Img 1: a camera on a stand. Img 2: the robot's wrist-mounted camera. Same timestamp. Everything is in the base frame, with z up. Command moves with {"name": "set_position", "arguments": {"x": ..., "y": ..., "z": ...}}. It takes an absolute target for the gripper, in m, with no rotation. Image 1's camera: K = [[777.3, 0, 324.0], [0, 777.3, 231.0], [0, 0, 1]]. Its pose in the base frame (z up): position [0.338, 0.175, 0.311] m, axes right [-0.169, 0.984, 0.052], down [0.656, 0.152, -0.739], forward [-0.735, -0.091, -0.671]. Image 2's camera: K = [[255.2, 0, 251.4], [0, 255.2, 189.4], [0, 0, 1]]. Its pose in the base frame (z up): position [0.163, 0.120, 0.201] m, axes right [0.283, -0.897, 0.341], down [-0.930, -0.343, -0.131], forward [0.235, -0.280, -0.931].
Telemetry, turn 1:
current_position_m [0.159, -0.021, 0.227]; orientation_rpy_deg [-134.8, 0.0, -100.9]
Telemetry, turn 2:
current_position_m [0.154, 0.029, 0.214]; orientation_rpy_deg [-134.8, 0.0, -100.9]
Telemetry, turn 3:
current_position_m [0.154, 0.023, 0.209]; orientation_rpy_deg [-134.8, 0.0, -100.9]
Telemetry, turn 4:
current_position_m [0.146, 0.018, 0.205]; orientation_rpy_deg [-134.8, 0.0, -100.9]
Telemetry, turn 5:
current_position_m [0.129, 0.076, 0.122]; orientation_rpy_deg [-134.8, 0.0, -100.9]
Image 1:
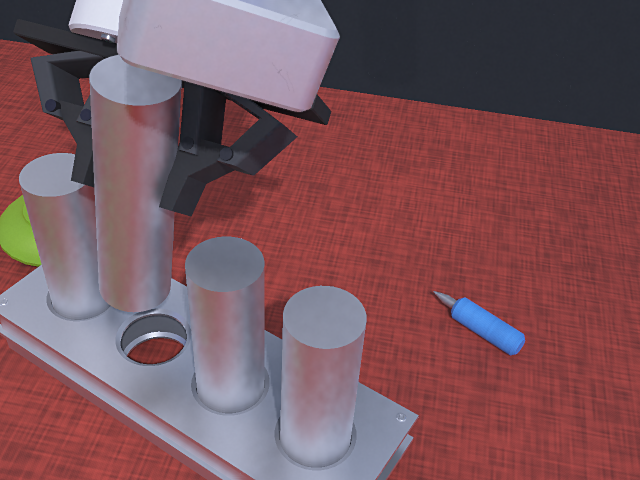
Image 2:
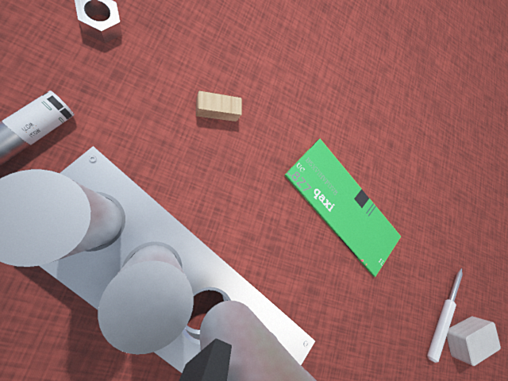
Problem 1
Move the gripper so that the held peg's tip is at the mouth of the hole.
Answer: {"name": "set_position", "arguments": {"x": 0.124, "y": 0.079, "z": 0.084}}
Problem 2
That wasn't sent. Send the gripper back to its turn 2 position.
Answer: {"name": "set_position", "arguments": {"x": 0.154, "y": 0.029, "z": 0.214}}
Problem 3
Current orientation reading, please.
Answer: [-134.8, 0.0, -100.9]
